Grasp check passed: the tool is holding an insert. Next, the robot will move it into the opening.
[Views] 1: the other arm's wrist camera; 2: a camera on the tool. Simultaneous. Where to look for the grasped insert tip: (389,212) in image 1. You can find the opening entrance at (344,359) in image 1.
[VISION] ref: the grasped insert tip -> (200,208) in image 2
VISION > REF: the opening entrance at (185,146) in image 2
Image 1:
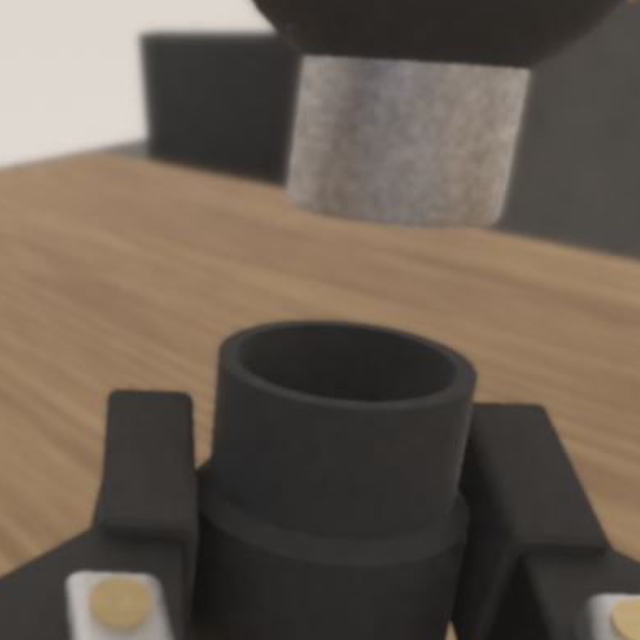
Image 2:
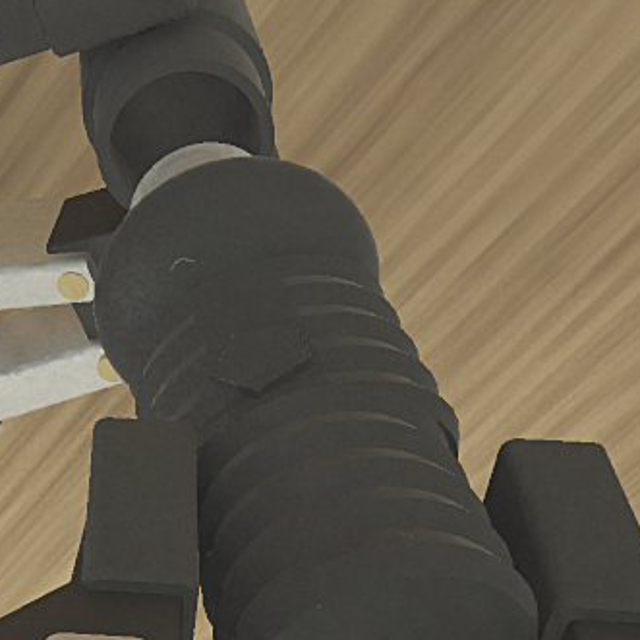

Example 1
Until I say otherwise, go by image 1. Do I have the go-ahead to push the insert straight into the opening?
No. Swing the insert's tail end 5° towards the camera, pivoting on its tip. Move the insert 2.0 mm left. Then push it straight in.
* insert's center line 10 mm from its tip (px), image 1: (411,78)
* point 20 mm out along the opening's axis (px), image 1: (376,111)
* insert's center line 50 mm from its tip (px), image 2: (315,494)
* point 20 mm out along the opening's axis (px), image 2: (200,225)
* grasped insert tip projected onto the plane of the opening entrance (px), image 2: (190,160)
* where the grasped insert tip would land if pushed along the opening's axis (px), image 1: (368,360)
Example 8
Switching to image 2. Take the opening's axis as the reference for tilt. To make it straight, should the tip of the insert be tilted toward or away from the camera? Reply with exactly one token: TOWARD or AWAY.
AWAY
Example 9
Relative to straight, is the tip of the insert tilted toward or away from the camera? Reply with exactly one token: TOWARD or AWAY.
TOWARD
